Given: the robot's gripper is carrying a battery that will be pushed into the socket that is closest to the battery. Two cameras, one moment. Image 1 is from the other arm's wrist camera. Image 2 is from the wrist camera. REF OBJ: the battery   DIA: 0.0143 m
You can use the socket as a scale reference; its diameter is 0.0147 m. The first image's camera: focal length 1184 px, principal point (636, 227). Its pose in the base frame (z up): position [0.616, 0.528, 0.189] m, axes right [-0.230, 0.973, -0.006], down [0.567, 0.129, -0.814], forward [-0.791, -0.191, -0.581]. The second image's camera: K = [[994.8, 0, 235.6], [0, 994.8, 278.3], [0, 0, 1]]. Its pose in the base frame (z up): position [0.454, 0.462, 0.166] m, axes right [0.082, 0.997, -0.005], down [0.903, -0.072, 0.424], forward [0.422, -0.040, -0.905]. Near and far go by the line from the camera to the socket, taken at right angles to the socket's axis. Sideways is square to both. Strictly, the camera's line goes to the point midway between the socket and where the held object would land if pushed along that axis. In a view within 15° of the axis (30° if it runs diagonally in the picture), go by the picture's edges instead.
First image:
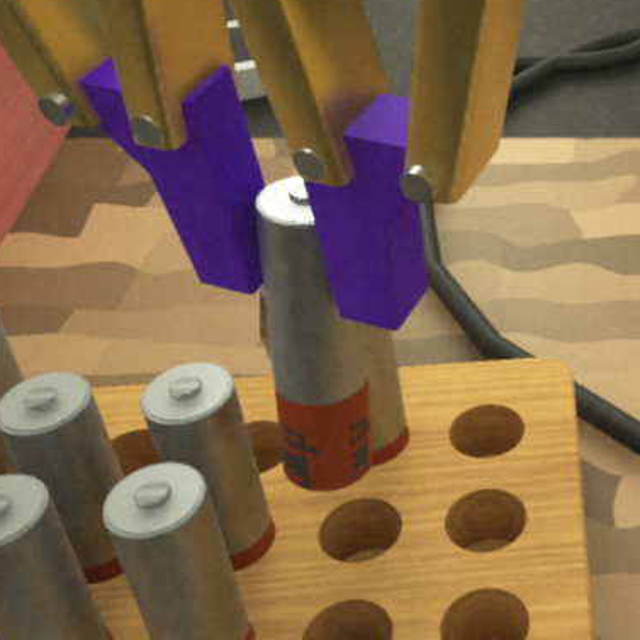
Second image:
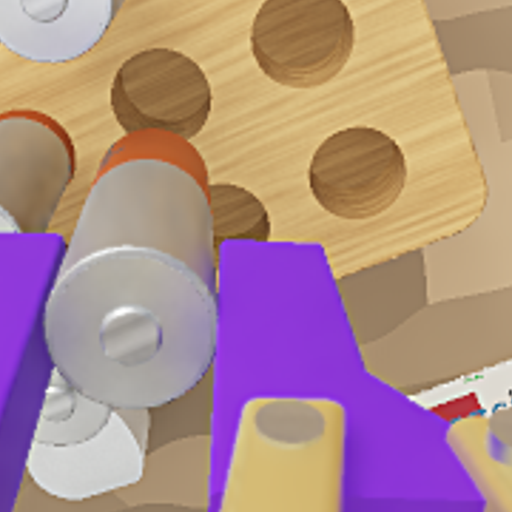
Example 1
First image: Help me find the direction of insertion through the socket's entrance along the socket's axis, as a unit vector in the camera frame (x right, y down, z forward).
[0.01, 0.81, 0.58]
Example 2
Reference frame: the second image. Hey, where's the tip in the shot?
(153, 183)
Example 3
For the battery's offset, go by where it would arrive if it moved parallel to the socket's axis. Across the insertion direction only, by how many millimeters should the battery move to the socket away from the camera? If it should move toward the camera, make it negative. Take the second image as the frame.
-4.7 mm
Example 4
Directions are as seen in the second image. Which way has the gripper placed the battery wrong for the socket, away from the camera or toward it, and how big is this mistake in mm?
Away from the camera, 4.7 mm.
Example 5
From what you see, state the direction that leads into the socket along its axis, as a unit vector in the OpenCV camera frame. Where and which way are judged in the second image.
[0.01, -0.42, 0.91]
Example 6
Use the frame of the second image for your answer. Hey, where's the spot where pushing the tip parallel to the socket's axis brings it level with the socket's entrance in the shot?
(165, 132)
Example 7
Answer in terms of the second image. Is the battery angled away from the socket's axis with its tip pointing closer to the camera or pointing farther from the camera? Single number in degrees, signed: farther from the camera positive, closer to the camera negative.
6
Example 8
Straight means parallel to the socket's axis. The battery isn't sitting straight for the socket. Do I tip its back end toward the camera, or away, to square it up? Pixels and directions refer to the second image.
Away
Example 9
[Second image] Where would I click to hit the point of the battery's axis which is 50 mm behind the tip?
(131, 332)
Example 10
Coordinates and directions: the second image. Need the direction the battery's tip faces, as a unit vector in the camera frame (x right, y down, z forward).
[-0.04, -0.33, 0.94]
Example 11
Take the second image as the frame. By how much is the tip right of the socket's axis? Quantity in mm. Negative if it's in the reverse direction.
1.8
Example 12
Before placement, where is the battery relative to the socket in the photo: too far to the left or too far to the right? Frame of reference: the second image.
It's too far to the right.
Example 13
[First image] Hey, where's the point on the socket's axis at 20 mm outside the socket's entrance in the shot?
(343, 450)
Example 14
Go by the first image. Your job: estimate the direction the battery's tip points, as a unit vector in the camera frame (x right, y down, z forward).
[-0.07, 0.86, 0.51]
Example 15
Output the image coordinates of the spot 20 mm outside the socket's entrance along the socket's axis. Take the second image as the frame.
(149, 139)
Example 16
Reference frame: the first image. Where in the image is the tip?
(328, 462)
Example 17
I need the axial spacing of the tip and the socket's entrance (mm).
22.4 mm
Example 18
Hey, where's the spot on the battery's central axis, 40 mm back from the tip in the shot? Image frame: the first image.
(311, 257)
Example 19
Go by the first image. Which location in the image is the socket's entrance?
(360, 529)
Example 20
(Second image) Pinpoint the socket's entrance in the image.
(161, 98)
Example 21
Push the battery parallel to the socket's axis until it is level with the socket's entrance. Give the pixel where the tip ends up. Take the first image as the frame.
(348, 551)
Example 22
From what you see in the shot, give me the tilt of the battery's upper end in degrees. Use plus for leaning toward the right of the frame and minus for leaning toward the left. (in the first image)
6°
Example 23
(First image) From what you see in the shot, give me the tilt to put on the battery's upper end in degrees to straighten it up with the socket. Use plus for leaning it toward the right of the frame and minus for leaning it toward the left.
-6°
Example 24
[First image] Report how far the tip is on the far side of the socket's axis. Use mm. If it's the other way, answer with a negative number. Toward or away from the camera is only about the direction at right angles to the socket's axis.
-4.3
